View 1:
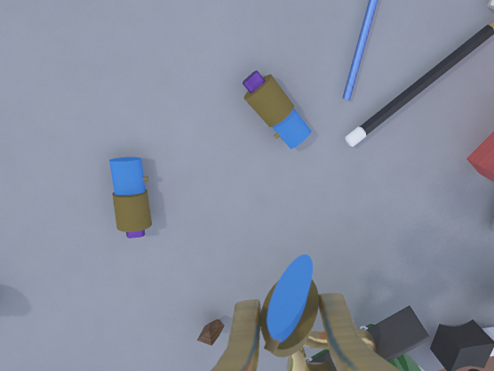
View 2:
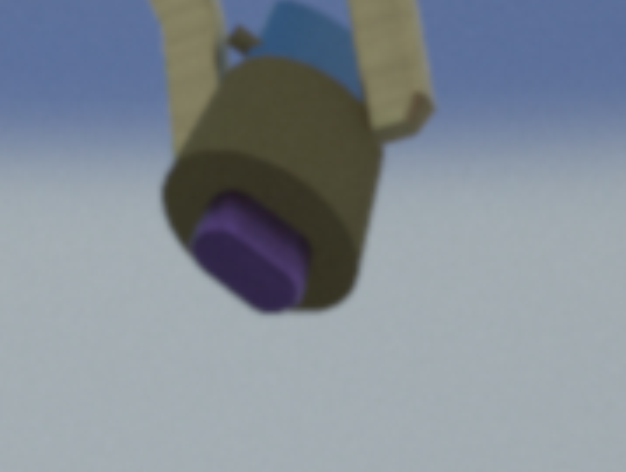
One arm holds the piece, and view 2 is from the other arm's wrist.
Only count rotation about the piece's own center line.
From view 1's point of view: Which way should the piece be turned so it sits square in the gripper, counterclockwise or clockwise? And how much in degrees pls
Counterclockwise, 30.0 deg

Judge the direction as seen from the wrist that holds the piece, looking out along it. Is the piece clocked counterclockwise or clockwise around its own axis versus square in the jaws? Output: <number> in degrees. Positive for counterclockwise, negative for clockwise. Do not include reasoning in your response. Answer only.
-30.0

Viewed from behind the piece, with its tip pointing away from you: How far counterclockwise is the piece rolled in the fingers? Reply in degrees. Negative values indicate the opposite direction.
-30.0

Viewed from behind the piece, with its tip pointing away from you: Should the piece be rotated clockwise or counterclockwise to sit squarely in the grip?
Counterclockwise
